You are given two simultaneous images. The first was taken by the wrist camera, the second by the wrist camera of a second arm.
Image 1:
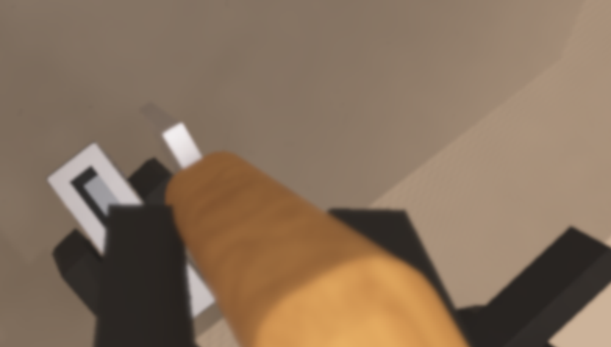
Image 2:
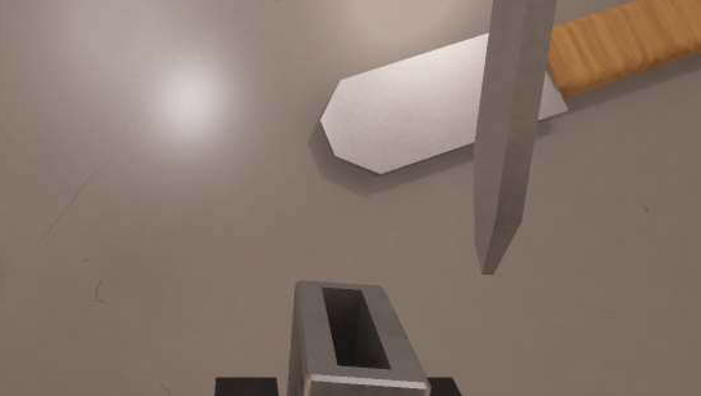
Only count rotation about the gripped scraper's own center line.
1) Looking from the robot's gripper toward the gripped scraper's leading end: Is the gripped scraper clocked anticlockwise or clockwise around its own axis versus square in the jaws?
anticlockwise
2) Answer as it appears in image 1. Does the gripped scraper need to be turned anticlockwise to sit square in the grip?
no
